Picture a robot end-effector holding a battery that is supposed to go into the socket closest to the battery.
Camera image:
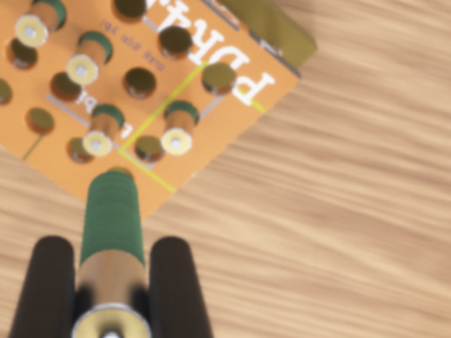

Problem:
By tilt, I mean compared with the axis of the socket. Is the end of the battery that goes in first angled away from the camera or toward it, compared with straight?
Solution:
away
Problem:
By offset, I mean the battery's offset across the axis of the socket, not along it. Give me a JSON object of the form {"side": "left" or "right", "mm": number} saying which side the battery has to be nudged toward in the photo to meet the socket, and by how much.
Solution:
{"side": "right", "mm": 3.6}
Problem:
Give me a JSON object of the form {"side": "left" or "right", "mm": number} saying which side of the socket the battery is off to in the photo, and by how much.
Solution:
{"side": "left", "mm": 3.6}
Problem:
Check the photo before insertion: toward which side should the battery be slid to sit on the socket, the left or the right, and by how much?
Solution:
The right, 3.6 mm
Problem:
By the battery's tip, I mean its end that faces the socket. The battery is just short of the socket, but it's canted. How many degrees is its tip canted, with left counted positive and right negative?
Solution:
+8°
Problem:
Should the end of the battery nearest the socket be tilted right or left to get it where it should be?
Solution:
right
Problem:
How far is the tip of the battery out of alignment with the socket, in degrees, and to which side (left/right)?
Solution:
8 degrees, left
